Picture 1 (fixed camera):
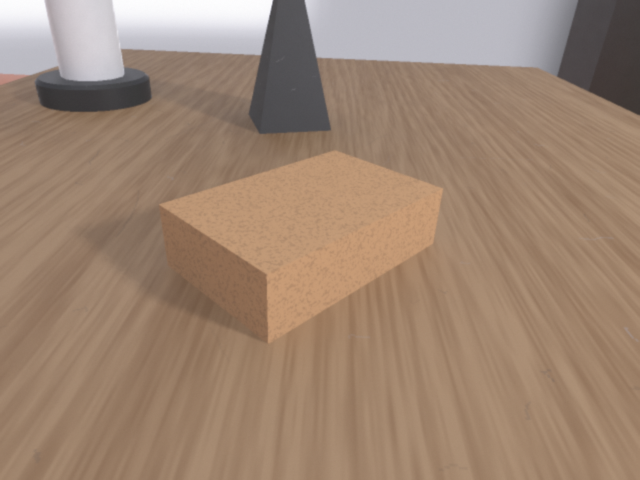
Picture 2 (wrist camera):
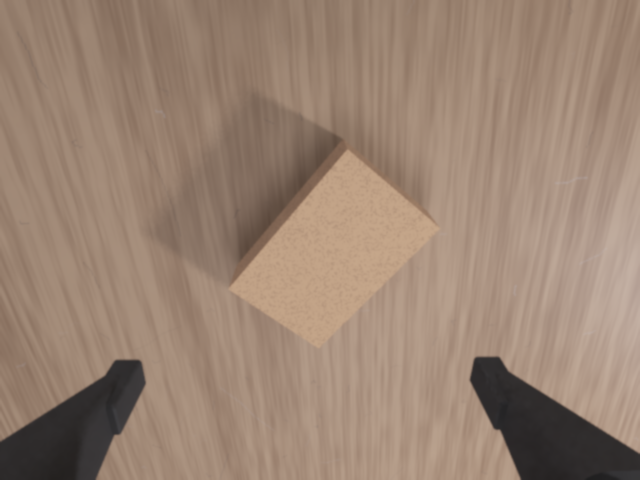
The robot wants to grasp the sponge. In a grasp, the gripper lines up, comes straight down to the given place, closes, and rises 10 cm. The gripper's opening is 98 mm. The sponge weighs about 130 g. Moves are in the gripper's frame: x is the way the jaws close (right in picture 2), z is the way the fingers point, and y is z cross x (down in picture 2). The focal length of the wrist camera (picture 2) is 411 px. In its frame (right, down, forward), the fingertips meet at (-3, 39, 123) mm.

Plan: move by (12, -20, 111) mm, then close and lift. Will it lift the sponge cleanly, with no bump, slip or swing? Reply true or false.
false

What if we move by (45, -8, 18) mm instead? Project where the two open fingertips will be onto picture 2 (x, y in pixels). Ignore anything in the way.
(297, 313) and (586, 312)

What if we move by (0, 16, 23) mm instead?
(174, 363) and (441, 361)

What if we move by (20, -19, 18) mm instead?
(219, 284) and (520, 283)

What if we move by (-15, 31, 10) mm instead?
(125, 421) and (405, 418)
